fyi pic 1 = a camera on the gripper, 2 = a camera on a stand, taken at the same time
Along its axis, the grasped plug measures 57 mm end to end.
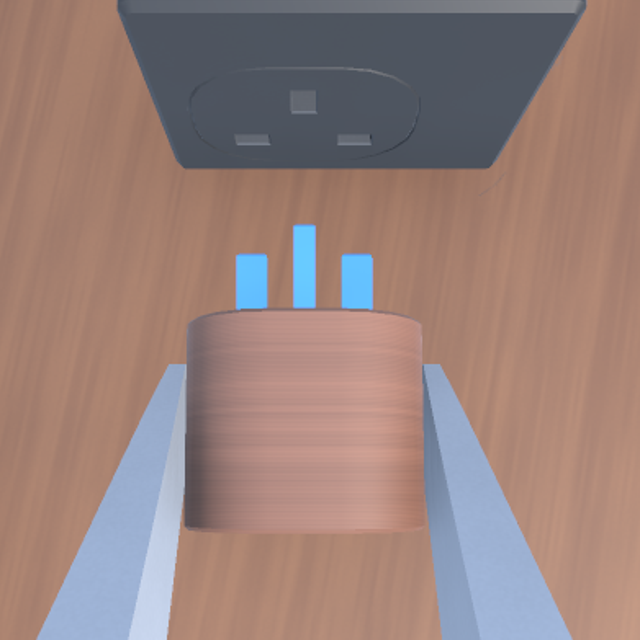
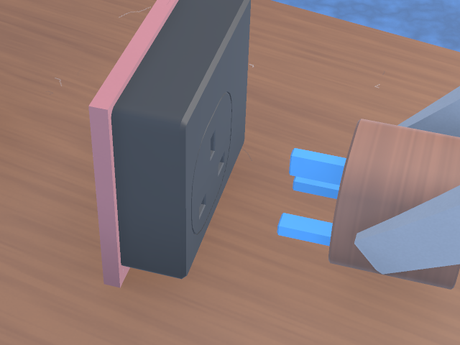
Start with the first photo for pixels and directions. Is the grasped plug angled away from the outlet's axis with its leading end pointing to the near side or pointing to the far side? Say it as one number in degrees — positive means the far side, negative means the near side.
0
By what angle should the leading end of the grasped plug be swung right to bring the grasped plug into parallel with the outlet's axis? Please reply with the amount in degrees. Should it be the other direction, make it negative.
0
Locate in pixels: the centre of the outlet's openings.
x=304, y=120
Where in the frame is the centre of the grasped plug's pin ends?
x=304, y=242
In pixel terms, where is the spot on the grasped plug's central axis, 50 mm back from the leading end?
x=304, y=493
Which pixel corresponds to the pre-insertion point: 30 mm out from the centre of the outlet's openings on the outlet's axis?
x=304, y=263
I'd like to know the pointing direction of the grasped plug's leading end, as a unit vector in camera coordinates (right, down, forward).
[0.00, -0.99, 0.11]
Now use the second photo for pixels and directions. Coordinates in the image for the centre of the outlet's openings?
x=212, y=162
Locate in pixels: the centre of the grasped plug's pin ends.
x=289, y=179
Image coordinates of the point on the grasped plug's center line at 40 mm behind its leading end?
x=414, y=204
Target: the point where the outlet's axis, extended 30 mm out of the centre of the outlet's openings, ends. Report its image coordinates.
x=303, y=181
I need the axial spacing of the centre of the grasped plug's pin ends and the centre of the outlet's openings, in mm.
25 mm
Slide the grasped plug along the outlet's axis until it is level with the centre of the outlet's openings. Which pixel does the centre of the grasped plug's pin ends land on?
x=212, y=163
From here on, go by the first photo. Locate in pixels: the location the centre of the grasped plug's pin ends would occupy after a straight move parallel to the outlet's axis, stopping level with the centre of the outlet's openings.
x=304, y=120
